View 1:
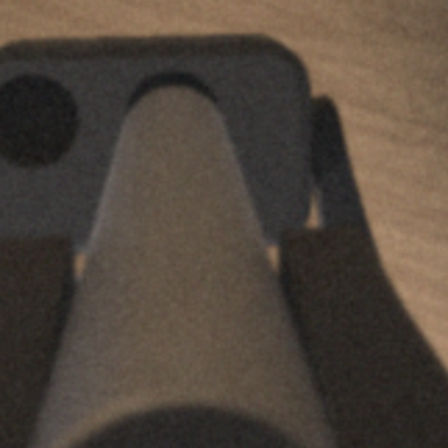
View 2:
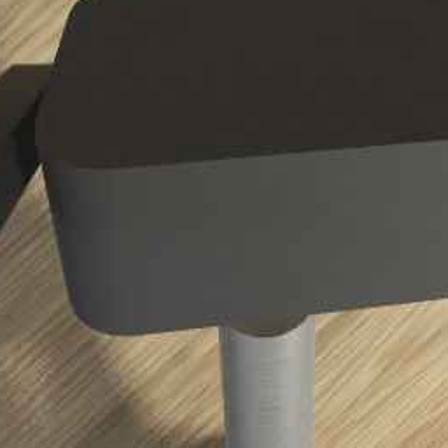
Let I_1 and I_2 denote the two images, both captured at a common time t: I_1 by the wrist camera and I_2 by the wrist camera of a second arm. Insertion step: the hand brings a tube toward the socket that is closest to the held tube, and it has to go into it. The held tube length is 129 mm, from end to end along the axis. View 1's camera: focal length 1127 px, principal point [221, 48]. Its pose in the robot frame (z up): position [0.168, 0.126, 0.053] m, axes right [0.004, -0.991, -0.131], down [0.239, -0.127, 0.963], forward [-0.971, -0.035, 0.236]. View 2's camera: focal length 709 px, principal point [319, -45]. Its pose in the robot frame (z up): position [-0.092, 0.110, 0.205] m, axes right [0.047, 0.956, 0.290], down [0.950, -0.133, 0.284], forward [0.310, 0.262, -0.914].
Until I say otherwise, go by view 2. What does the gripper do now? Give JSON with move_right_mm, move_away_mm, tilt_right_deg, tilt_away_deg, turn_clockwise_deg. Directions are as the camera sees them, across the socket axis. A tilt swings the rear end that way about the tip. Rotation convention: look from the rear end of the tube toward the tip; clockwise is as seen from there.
{"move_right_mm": 0.2, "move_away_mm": 0.0, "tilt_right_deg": 0, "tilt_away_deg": 0, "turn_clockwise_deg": 0}
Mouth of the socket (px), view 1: [172, 117]
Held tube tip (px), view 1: [174, 138]
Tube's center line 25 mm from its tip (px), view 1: [174, 166]
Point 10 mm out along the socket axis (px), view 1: [172, 125]
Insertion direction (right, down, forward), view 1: [-0.05, -0.07, 1.00]
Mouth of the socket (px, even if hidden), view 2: [265, 176]
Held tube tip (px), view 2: [266, 290]
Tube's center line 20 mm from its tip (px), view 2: [268, 366]
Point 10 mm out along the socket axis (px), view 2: [266, 224]
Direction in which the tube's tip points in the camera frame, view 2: [0.02, -0.89, -0.45]
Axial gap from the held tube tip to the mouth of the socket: 25.3 mm
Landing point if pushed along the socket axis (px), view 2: [264, 176]
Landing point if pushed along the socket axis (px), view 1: [173, 117]
